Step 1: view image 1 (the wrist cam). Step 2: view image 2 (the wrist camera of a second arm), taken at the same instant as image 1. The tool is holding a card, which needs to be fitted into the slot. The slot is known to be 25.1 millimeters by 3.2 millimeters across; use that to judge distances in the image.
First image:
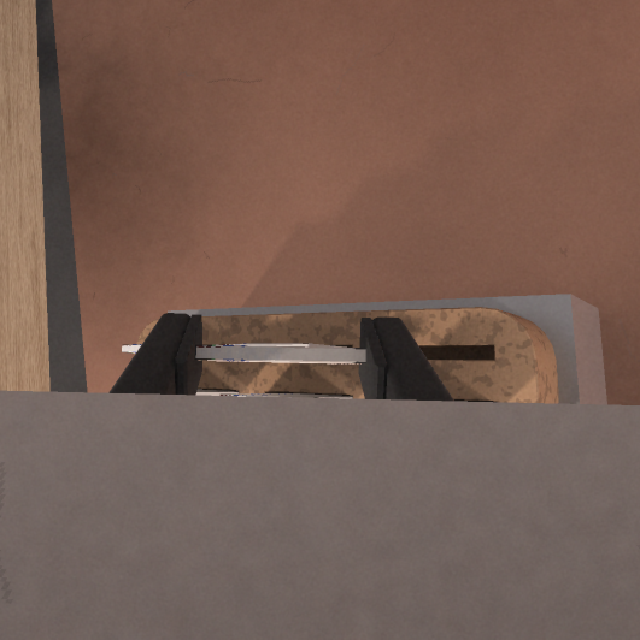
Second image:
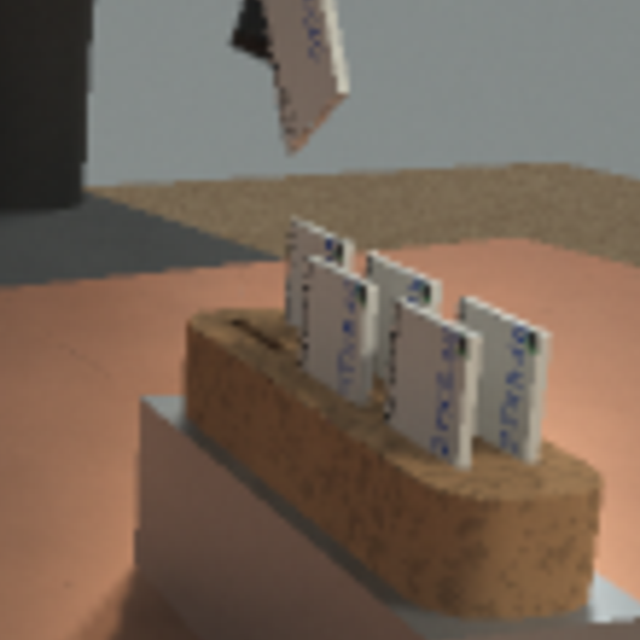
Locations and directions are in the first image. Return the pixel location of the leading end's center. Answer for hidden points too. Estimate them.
[280, 356]

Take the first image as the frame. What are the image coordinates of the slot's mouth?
[436, 352]

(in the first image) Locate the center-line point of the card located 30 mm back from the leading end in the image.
[280, 354]

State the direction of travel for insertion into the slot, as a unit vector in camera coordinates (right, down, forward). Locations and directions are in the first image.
[0.57, 0.21, 0.79]

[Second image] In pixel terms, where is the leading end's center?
[316, 124]

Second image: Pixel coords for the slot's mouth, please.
[257, 334]

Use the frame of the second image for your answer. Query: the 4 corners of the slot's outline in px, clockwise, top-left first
[225, 319], [240, 318], [292, 351], [276, 352]

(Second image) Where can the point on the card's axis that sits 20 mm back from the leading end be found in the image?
[299, 20]

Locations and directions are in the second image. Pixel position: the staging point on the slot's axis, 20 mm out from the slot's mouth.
[263, 228]

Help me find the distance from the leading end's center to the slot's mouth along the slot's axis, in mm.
41 mm

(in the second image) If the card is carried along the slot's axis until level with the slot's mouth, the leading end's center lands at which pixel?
[302, 353]

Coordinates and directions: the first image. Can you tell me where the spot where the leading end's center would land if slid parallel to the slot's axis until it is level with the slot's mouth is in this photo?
[376, 363]

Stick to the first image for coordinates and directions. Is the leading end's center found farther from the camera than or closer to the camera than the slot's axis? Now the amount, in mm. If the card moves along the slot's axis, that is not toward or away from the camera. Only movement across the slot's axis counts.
Farther, 14 mm

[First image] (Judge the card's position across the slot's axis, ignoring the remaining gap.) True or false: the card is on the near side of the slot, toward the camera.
False

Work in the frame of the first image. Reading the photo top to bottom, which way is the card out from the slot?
Toward the bottom

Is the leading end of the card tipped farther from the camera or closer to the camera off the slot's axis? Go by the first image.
Farther

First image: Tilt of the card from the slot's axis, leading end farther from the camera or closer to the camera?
Farther

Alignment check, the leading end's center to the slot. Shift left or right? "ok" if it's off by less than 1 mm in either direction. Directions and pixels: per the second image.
Left

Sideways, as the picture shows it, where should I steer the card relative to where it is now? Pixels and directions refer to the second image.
Further left
